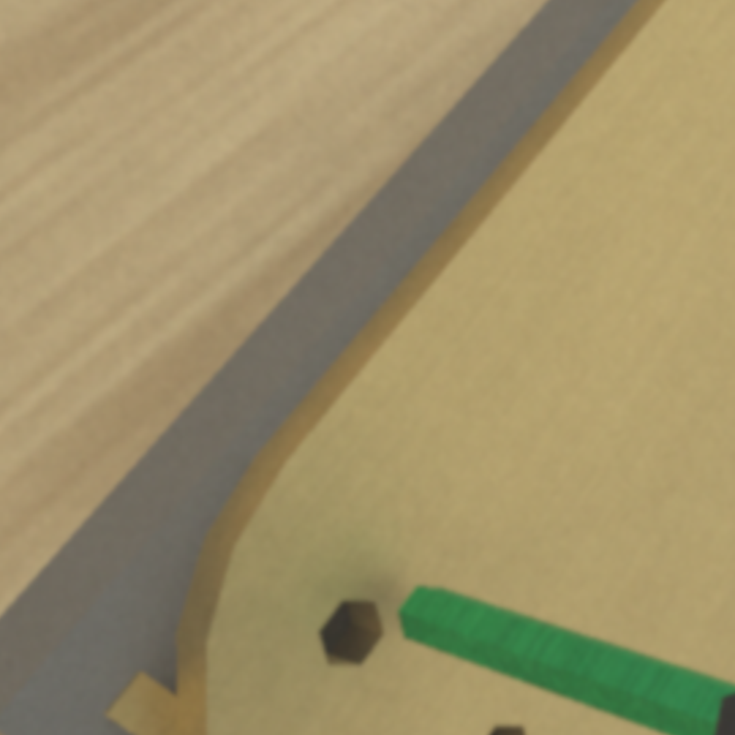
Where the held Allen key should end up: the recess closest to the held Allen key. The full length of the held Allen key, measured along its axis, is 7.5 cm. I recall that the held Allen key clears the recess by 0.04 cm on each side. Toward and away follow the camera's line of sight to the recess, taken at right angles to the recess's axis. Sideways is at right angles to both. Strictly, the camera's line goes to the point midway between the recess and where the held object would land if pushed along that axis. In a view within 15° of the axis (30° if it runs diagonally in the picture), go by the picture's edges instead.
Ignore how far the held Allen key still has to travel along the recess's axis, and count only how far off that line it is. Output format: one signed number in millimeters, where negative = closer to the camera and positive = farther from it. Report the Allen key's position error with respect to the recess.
2.7

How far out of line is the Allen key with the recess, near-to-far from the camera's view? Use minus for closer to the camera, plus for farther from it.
+2.7 mm

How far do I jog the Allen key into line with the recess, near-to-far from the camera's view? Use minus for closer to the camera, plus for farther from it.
-2.7 mm

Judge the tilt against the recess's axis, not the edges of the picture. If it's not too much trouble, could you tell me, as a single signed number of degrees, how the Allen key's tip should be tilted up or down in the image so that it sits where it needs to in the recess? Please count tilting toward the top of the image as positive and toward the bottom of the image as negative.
-1.7°

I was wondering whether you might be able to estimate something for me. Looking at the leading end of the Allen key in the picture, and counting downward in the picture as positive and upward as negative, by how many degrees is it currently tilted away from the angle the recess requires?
-1.7°

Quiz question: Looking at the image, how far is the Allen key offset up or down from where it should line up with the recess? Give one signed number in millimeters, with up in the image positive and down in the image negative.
+2.5 mm

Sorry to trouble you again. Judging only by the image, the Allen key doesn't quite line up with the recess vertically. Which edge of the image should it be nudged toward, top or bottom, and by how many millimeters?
Bottom, 2.5 mm

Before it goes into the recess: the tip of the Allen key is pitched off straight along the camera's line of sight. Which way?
Toward the lens

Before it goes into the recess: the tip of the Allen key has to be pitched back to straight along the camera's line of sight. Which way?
Away from the lens
